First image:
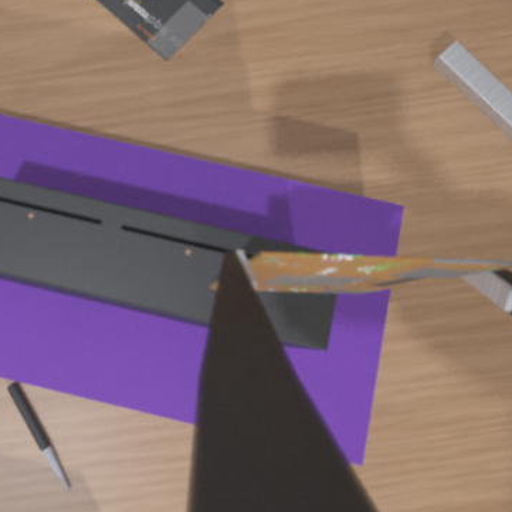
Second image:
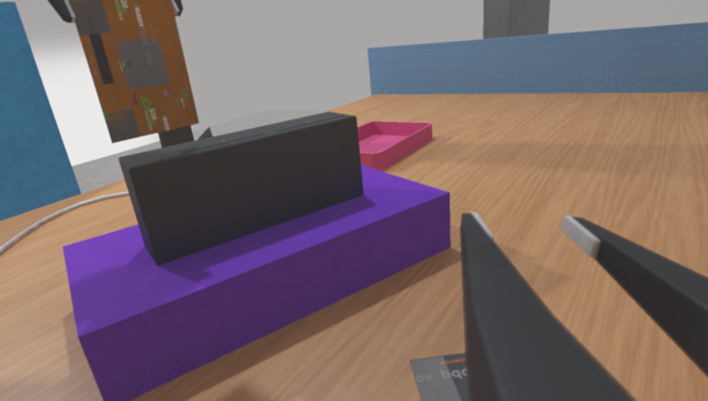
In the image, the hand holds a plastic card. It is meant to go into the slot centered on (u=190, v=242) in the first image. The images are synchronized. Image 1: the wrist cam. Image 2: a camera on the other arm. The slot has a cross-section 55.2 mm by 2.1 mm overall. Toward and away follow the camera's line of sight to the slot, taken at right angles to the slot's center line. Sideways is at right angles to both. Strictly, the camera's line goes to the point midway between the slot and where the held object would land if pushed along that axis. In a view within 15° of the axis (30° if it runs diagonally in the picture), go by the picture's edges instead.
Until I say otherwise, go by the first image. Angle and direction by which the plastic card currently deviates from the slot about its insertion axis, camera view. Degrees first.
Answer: 11° counterclockwise
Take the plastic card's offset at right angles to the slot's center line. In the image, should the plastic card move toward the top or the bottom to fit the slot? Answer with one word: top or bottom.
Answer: top
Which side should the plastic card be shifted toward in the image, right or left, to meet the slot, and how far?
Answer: Left, 32 mm
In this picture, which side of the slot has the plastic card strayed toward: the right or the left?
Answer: It has strayed toward the right.
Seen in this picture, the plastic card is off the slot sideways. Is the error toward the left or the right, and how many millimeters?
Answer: Toward the right, 32 mm
